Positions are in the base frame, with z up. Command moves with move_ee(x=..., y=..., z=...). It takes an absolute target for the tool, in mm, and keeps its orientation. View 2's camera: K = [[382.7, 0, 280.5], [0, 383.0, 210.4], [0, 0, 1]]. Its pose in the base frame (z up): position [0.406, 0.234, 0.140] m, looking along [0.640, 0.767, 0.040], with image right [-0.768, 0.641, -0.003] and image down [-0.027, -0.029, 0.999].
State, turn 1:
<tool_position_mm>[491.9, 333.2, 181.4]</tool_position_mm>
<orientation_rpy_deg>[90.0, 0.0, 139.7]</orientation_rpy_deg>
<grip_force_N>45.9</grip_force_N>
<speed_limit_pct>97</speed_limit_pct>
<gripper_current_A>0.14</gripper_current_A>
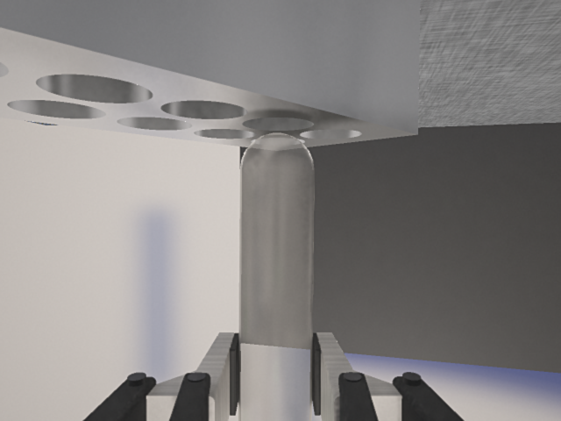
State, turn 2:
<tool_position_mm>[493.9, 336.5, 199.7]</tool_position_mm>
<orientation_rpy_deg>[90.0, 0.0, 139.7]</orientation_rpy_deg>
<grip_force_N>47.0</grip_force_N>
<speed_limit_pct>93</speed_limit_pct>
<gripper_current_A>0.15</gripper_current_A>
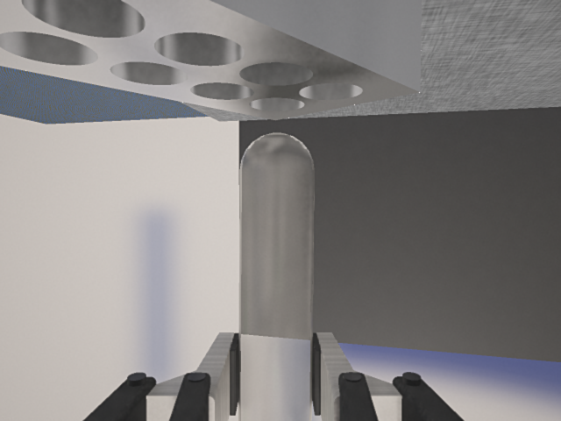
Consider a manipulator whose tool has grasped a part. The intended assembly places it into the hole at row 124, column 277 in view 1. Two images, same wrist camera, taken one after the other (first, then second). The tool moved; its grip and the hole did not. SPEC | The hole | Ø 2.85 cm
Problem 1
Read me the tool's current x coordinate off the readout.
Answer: 493.9 mm
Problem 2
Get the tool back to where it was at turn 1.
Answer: move_ee(x=491.9, y=333.2, z=181.4)
